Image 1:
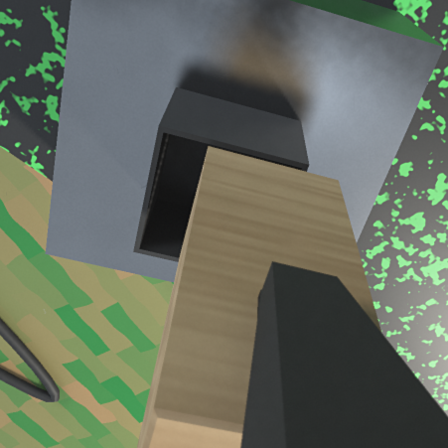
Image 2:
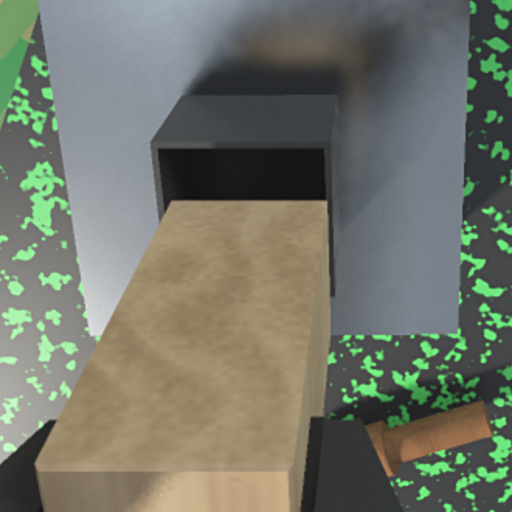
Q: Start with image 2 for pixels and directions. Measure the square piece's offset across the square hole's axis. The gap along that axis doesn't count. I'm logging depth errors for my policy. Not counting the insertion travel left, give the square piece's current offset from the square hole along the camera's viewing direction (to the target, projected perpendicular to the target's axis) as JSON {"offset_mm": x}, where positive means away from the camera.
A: {"offset_mm": 9.5}
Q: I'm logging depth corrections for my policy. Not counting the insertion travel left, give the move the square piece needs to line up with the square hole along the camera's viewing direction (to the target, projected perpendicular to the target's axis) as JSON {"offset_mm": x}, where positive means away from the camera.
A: {"offset_mm": -9.5}
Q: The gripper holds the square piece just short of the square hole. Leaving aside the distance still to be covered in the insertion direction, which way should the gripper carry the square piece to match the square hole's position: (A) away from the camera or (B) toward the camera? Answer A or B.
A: B
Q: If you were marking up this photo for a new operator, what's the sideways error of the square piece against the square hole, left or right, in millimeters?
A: Right, 4.6 mm
